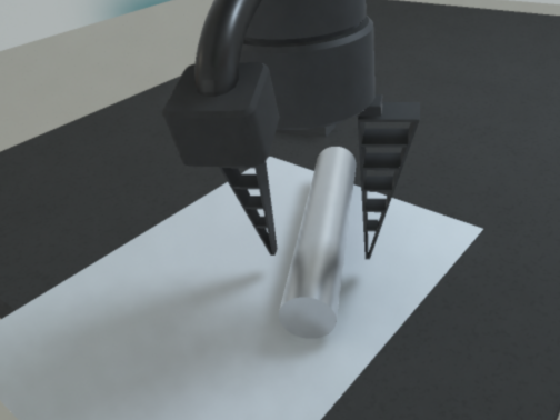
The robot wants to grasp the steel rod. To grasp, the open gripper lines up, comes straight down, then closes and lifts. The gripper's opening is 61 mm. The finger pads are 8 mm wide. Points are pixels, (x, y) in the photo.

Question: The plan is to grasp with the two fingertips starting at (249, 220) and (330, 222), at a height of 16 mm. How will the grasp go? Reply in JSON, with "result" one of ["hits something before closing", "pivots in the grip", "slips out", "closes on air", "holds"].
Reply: {"result": "hits something before closing"}
